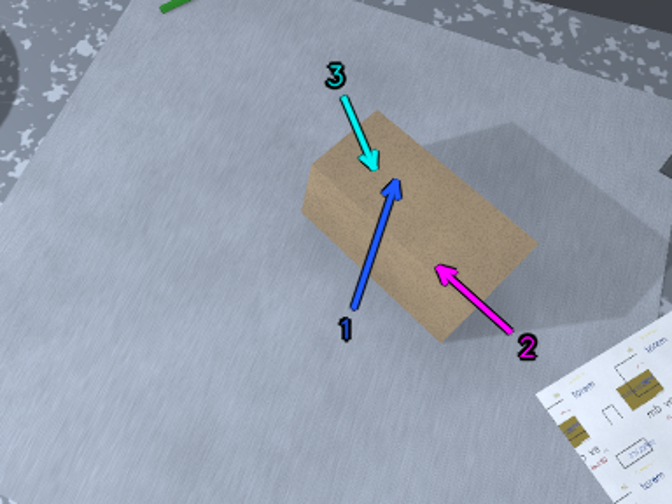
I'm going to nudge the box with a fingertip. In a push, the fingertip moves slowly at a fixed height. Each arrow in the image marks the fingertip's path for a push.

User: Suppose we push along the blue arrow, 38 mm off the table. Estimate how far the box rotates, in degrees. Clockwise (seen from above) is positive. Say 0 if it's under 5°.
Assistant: 32
